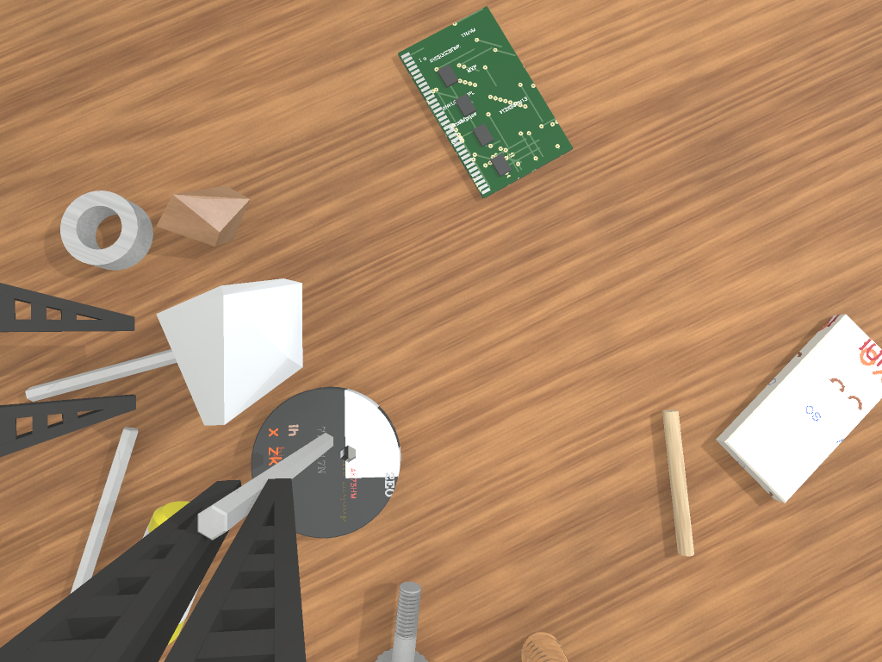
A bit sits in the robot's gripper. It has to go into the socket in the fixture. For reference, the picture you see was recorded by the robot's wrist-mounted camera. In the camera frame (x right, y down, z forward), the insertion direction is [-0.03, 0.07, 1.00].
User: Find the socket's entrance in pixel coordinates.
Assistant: x=348, y=453

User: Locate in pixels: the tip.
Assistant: x=325, y=441

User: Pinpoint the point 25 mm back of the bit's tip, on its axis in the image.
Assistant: x=301, y=459

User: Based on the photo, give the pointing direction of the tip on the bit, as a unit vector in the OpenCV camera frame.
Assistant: [0.01, 0.06, 1.00]

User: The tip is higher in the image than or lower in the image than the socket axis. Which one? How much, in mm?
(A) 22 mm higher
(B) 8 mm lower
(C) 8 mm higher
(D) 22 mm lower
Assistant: C

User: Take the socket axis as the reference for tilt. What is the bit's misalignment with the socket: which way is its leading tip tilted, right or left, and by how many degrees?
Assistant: Right, 2.0 degrees

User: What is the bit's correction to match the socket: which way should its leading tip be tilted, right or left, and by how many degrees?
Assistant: Left, 2.0 degrees

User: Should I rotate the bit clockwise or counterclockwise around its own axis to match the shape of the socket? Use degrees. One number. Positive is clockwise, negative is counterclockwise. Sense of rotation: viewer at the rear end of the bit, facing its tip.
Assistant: -0.4

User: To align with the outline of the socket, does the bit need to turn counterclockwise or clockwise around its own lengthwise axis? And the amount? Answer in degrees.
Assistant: 0.4° counterclockwise
